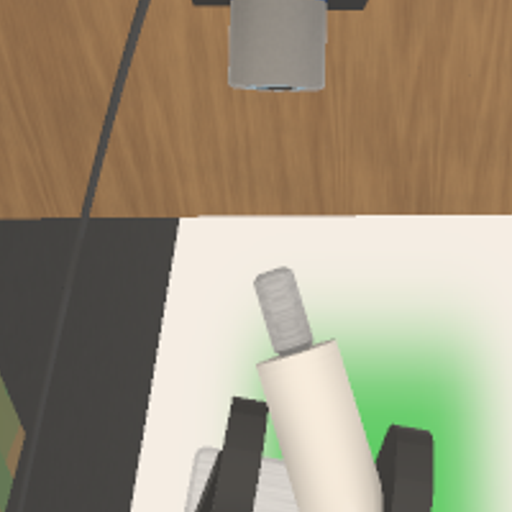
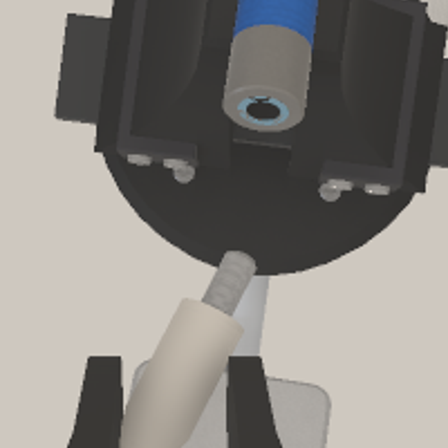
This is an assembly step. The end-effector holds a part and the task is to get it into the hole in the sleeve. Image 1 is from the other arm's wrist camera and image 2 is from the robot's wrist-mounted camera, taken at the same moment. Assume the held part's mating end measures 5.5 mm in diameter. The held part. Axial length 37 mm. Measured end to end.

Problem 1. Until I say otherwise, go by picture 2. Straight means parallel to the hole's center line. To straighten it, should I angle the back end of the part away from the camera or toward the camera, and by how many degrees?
Toward the camera, 7 degrees

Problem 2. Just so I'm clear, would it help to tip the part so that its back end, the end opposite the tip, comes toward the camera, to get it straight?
Yes

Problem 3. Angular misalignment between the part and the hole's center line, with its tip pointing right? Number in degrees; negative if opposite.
+19

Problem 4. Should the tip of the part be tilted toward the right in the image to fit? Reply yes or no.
no

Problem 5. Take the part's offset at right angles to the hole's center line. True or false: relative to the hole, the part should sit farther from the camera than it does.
False

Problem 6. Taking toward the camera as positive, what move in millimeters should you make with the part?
4.0 mm

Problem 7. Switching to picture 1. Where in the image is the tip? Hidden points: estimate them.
(271, 270)

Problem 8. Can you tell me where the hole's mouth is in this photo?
(276, 87)

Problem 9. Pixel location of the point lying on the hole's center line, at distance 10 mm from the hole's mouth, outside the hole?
(274, 160)

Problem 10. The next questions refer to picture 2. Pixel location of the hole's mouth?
(263, 110)

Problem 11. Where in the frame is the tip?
(243, 256)

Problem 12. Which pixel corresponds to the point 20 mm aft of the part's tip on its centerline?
(186, 365)

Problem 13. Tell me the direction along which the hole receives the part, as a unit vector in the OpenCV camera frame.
[0.14, -0.92, 0.36]

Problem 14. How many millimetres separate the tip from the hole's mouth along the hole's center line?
24.7 mm

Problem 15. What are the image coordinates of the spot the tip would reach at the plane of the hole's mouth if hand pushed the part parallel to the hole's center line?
(261, 123)

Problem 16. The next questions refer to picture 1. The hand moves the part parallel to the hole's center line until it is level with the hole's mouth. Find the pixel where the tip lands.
(276, 85)

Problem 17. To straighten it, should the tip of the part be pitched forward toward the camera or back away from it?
The tip should be pitched forward toward the camera.

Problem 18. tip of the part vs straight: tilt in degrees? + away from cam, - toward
+7°

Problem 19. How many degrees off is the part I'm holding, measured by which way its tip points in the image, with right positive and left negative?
-19°

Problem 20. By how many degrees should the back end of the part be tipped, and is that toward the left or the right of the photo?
19°, toward the left.
